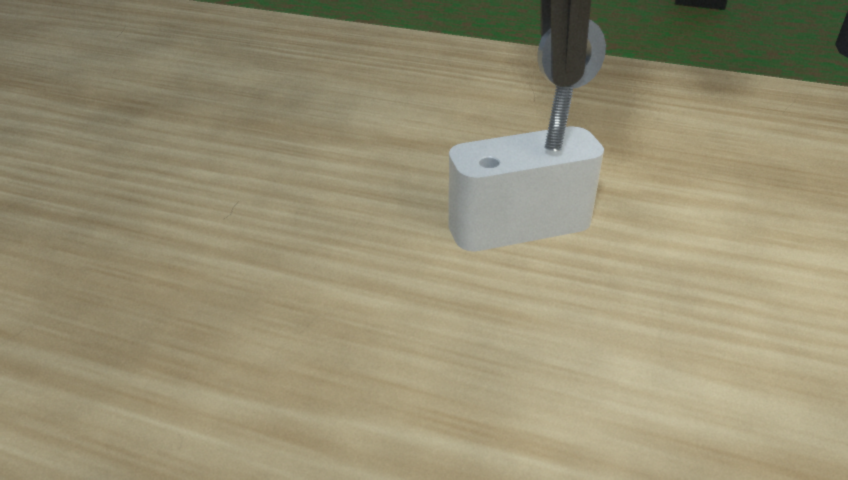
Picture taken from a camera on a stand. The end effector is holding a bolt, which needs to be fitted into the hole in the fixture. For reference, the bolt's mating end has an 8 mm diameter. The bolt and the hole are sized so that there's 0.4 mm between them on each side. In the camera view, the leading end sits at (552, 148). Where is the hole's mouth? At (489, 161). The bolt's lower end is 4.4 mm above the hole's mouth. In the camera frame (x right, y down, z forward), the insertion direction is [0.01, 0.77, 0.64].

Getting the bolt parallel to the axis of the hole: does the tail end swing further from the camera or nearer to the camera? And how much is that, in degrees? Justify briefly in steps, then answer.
If it were straight, the bolt would be seen about 58° from end-on
It's seen about 77° from end-on
Its tail end leans 77 - 58 = 19° further from the camera, so its leading end points nearer to the camera
So: nearer, 19 degrees
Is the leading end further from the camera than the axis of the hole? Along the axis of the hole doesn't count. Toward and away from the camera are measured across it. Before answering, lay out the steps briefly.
Leading end at (552, 148), hole at (489, 161)
Gap along the axis ≈ 4.4 mm
Pushed straight in, it lands at (551, 157)
Its miss has a component of 9.2 px further from the camera
Scale that way ≈ 1.23 px/mm
Offset = 9.2 / 1.23 = 7.5 mm
So: yes
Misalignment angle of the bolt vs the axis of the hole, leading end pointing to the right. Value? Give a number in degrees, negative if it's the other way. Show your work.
Leading end at (552, 148)
20 mm back along its center line: (561, 103)
If it were straight, that would be at (557, 108)
The difference has a component of 4.0 px to the right
At about 2.38 px/mm, that's 4.0 / 2.38 = 1.7 mm
Its tail end leans asin(1.7 / 20) = 5° that way, so its leading end points to the left
So: -5
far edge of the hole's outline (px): (489, 156)
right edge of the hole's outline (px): (499, 162)
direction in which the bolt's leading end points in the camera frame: [-0.12, 0.92, 0.38]
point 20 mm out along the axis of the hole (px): (491, 122)
